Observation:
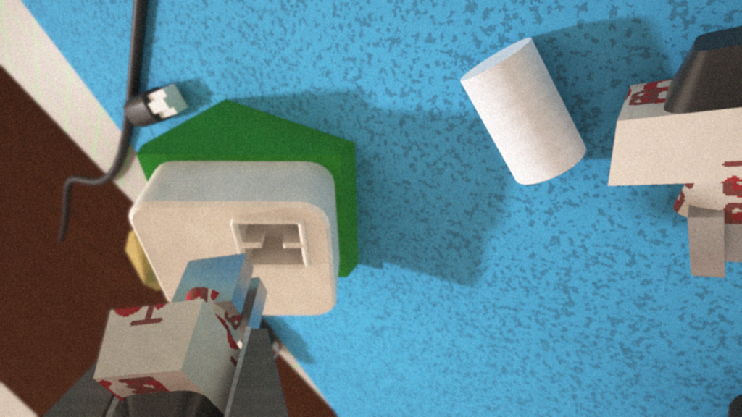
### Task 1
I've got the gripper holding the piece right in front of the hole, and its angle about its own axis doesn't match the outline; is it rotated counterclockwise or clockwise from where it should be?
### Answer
It's rotated 12° counterclockwise from where it should be.

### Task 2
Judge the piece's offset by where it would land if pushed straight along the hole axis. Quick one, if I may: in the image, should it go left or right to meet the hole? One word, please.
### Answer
right

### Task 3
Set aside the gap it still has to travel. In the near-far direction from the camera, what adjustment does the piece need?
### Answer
Move it farther from the camera.

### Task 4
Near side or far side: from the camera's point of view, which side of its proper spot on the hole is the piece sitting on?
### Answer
Near side

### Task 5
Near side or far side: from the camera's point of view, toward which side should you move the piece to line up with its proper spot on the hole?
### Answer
Far side

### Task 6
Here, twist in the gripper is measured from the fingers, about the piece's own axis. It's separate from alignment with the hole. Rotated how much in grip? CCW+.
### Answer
+12°

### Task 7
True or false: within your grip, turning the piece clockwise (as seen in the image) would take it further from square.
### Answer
False

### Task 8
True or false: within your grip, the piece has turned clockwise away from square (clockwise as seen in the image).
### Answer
False
